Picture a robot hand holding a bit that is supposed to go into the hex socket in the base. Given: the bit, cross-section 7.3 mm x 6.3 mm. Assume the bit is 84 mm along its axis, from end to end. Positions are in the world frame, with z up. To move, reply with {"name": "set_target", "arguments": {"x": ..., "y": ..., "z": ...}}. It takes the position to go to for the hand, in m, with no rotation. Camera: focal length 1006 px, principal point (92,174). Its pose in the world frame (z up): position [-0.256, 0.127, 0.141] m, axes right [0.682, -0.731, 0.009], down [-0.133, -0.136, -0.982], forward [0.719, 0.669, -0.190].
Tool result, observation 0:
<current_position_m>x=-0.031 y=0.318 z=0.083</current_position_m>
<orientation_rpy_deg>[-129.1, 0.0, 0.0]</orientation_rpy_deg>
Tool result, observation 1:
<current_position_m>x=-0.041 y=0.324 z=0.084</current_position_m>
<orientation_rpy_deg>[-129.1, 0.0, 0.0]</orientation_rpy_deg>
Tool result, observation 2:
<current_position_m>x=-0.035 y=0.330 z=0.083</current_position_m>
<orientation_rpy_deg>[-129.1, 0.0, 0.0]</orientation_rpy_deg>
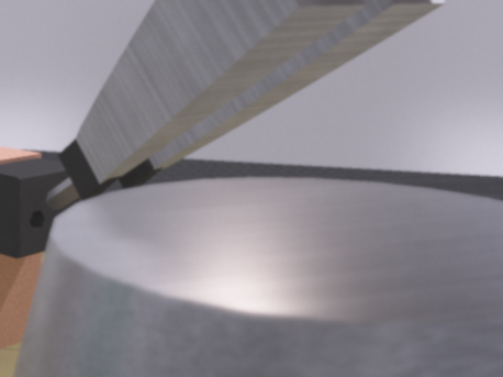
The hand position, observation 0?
x=-0.031 y=0.318 z=0.083

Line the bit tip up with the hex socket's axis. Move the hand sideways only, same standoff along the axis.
{"name": "set_target", "arguments": {"x": -0.035, "y": 0.330, "z": 0.075}}

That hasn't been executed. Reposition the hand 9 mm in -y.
{"name": "set_target", "arguments": {"x": -0.035, "y": 0.321, "z": 0.083}}
